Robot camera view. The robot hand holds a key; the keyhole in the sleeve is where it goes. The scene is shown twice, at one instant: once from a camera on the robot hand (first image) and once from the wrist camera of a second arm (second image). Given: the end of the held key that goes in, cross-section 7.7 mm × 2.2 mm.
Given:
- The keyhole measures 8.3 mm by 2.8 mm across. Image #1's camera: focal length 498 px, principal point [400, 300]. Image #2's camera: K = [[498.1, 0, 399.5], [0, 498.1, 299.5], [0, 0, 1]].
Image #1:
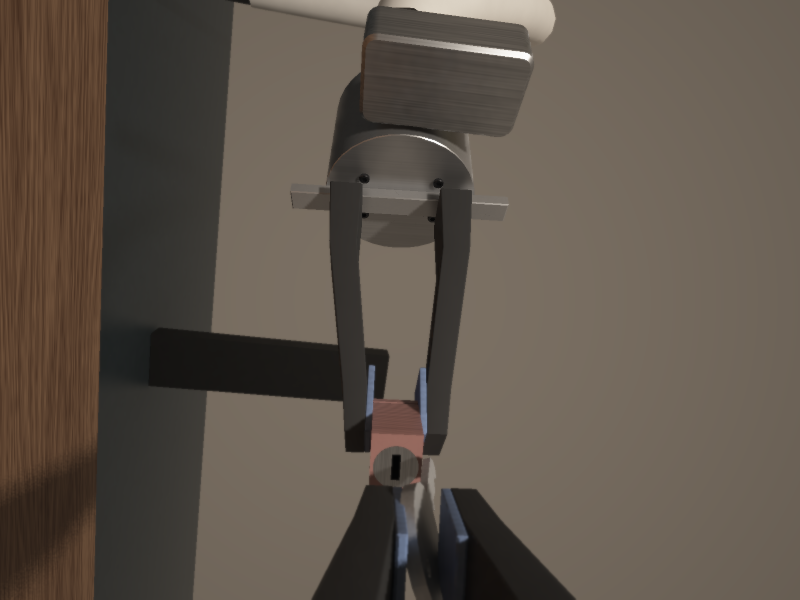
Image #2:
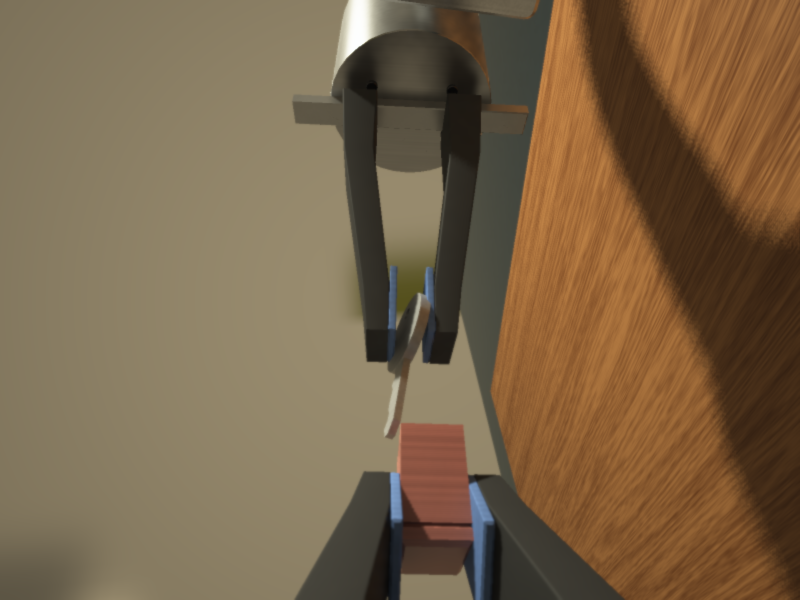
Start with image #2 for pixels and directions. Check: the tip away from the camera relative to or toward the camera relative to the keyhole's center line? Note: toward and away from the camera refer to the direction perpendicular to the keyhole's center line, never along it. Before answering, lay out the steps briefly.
Image #2: tip at [389, 436], keyhole at [428, 444]
Image #1: tip at [430, 465], keyhole at [395, 467]
Let g be the gap along the axis, d the offset away from image #2's camera, and s the offset to the right in image #2
s ≈ -10.1 mm
In image #2 it looks 2.3 mm out along the axis: 0.88 g - 0.47 d - 0.02 s = 2.3
In image #1 it looks 0.0 mm out along the axis: 0.49 g + 0.86 d - 0.15 s = 0.0
Solving: g = 1.1 mm, d = -2.4 mm
So: toward
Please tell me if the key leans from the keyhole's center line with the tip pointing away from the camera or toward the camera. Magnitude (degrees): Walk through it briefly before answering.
Tip at [389, 436]
30 mm back along its center line: [405, 348]
If it were straight, that would be at [391, 347]
The difference has a component of 0.6 px away from the camera
At about 2.08 px/mm, that's 0.6 / 2.08 = 0.3 mm
Its tail end leans asin(0.3 / 30) = 1° that way, so its tip points toward the camera
So: 1° toward
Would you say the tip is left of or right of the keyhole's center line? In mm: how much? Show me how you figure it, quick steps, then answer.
Tip at [389, 436], keyhole at [428, 444]
Gap along the axis ≈ 1.1 mm
Pushed straight in, it lands at [389, 440]
Its miss has a component of 38.5 px left
Scale that way ≈ 3.82 px/mm
Offset = 38.5 / 3.82 = 10.1 mm
So: 10.1 mm left
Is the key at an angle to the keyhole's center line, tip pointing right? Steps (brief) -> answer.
Tip at [389, 436]
30 mm back along its center line: [405, 348]
If it were straight, that would be at [391, 347]
The difference has a component of 13.8 px right
At about 3.29 px/mm, that's 13.8 / 3.29 = 4.2 mm
Its tail end leans asin(4.2 / 30) = 8° that way, so its tip points left
So: no
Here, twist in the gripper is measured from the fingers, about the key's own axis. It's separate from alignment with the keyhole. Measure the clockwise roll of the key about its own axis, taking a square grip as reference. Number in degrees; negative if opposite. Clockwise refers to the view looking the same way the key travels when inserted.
-19
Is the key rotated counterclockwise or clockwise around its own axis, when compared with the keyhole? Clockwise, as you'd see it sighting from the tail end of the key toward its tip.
counterclockwise
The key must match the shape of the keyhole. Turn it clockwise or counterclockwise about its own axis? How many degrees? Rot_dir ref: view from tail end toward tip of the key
19° clockwise
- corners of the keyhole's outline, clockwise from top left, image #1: [391, 454], [401, 454], [399, 480], [390, 479]
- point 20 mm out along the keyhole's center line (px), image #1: [397, 506]
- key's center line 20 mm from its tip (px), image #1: [426, 503]
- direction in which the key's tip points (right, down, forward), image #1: [0.11, -0.17, 0.98]
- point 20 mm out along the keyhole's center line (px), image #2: [426, 381]
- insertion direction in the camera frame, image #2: [-0.01, 0.71, -0.70]
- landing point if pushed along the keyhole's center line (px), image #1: [430, 463]
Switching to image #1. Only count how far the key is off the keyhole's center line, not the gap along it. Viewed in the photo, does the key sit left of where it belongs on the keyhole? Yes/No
No
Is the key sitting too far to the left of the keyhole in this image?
No
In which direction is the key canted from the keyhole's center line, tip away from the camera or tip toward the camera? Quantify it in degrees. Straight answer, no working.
1° away
